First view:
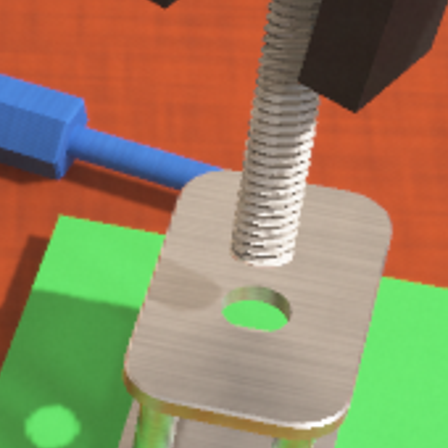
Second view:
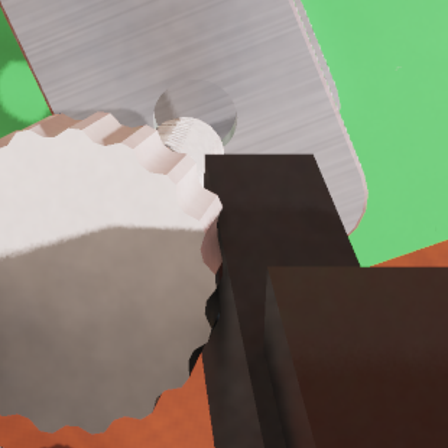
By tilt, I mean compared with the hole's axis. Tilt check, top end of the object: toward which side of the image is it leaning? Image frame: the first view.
Left
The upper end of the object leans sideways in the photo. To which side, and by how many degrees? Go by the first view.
Left, 2.8°
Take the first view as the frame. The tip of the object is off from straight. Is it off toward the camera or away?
toward
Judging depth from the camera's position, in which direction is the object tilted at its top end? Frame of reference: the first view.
Away from the camera's position
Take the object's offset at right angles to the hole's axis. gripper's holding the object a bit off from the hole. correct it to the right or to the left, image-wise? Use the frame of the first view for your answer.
to the right
